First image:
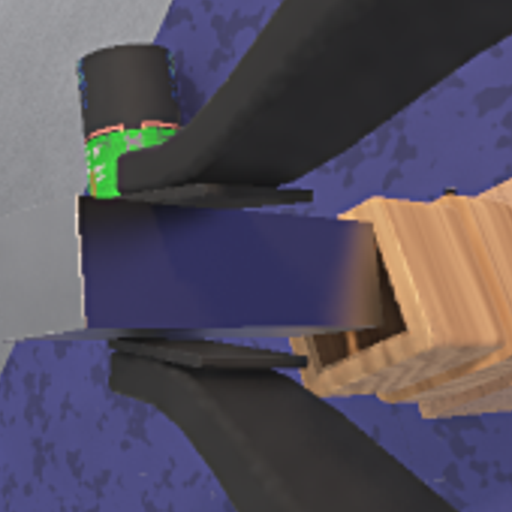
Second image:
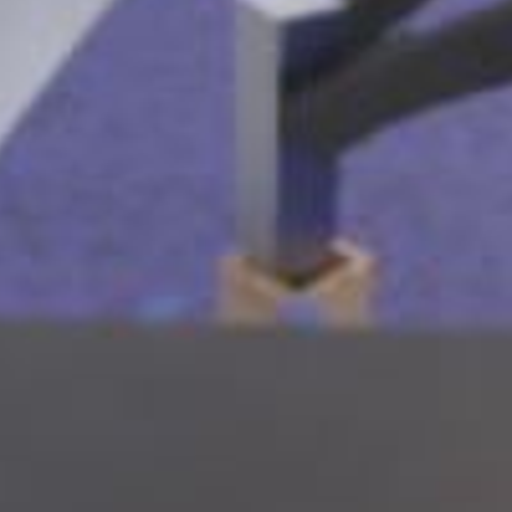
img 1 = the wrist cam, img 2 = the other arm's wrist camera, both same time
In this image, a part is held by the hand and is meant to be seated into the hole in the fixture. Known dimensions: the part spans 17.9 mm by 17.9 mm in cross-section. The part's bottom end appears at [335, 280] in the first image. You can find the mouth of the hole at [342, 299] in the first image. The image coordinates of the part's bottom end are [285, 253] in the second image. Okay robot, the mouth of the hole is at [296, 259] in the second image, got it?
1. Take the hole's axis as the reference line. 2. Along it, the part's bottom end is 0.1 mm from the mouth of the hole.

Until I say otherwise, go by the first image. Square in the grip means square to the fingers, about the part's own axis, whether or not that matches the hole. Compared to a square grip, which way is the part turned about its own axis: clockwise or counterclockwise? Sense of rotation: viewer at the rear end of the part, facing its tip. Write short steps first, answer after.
Across its tip, its midline runs from [330, 230] to [341, 331]
Square in the fingers, that would run from [337, 229] to [334, 331]
So it's rolled about 9° counterclockwise
So: Counterclockwise
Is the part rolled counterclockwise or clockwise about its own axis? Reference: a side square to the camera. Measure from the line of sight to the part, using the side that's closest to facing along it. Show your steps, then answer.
Across its tip, its midline runs from [330, 230] to [341, 331]
Square to the camera, that would run from [337, 229] to [334, 331]
So it's rolled about 9° counterclockwise
So: Counterclockwise
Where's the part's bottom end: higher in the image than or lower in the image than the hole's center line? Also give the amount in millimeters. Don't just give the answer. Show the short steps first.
Tip at [335, 280], hole at [342, 299]
Gap along the axis ≈ 0.1 mm
Pushed straight in, it lands at [336, 280]
Its miss has a component of 18.3 px up in the image
Scale that way ≈ 5.74 px/mm
Offset = 18.3 / 5.74 = 3.2 mm
So: Higher, 3.2 mm
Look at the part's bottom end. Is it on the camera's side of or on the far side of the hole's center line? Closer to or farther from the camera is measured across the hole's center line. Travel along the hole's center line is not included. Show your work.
The first image: tip at [335, 280], hole at [342, 299]
The second image: tip at [285, 253], hole at [296, 259]
Let g be the gap along the axis, d the offset away from the first image's camera, and s the offset downward in the first image
s ≈ -3.2 mm
In the first image it looks 1.2 mm out along the axis: 0.59 g + 0.81 d + 0.01 s = 1.2
In the second image it looks 1.4 mm out along the axis: 0.83 g - 0.24 d - 0.51 s = 1.4
Solving: g = 0.1 mm, d = 1.4 mm
So: Far side
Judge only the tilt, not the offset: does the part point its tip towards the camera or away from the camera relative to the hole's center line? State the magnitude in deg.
0 degrees
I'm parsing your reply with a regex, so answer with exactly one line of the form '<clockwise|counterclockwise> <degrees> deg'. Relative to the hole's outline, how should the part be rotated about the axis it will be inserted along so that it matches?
counterclockwise 15 deg
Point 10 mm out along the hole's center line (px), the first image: [307, 298]
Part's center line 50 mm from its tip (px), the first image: [129, 273]
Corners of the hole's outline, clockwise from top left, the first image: [287, 270], [367, 228], [403, 330], [318, 368]
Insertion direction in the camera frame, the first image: [0.76, 0.05, 0.65]
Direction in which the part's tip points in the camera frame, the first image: [0.76, 0.05, 0.65]
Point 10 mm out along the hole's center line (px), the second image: [297, 225]
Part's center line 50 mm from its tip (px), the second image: [289, 69]
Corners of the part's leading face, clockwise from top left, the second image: [235, 246], [295, 226], [335, 260], [274, 282]
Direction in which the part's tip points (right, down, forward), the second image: [-0.04, 0.82, 0.56]
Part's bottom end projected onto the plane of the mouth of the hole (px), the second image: [285, 254]
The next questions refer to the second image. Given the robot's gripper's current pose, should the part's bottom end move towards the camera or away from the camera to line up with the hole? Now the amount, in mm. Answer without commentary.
Towards, 2.3 mm
